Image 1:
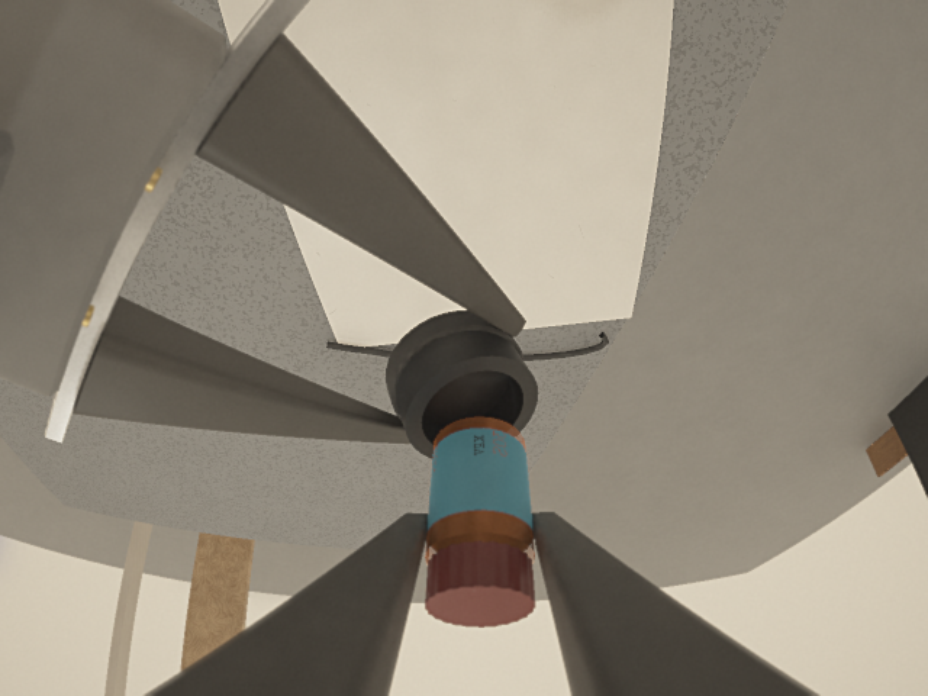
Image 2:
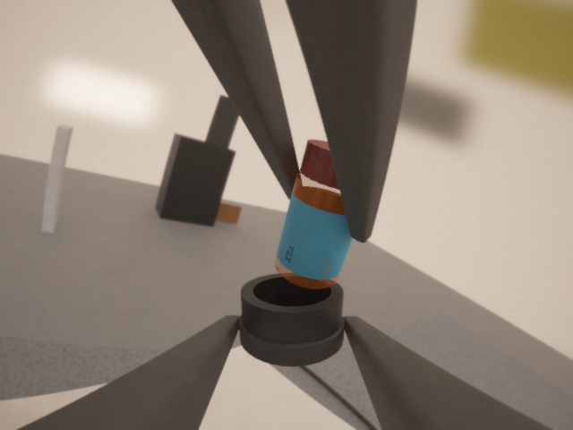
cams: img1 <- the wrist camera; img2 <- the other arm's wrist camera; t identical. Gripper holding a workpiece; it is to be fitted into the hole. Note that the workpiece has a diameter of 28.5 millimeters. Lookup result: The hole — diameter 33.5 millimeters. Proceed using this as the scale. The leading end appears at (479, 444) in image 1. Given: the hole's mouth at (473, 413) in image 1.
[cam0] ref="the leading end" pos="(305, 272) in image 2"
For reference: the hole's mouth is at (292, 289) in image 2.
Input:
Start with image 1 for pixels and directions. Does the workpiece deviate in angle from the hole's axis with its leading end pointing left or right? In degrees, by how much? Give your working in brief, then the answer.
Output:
Leading end at (479, 444)
50 mm back along its center line: (480, 591)
If it were straight, that would be at (544, 579)
The difference has a component of 62.0 px left
At about 3.98 px/mm, that's 62.0 / 3.98 = 15.6 mm
Its back end leans asin(15.6 / 50) = 18° that way, so its leading end points right
Answer: 18° right

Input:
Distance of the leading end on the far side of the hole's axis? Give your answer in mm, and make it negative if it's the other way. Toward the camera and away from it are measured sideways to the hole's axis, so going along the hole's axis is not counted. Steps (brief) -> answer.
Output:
Image 1: leading end at (479, 444), hole at (473, 413)
Image 2: leading end at (305, 272), hole at (292, 289)
Let g be the gap along the axis, d the offset away from image 1's camera, and s the offset to the right in image 1
s ≈ -2.6 mm
In image 1 it looks 9.5 mm out along the axis: 0.74 g + 0.68 d + 0.01 s = 9.5
In image 2 it looks 7.6 mm out along the axis: 0.92 g + 0.34 d + 0.18 s = 7.6
Solving: g = 6.0 mm, d = 7.5 mm
Answer: 7.5

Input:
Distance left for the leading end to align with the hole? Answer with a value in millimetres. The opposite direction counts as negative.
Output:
-2.6
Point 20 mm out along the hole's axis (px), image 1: (496, 460)
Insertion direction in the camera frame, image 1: [-0.31, -0.57, 0.76]
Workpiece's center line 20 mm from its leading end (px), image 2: (317, 232)
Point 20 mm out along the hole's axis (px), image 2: (292, 244)
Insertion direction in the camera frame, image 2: [0.00, 0.99, 0.15]
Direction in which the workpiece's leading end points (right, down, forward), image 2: [-0.23, 0.90, 0.37]
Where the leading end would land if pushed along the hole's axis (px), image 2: (305, 285)
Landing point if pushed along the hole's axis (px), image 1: (473, 431)

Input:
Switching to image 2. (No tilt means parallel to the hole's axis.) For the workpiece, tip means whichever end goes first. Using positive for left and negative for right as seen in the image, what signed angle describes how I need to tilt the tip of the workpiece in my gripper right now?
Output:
-14°
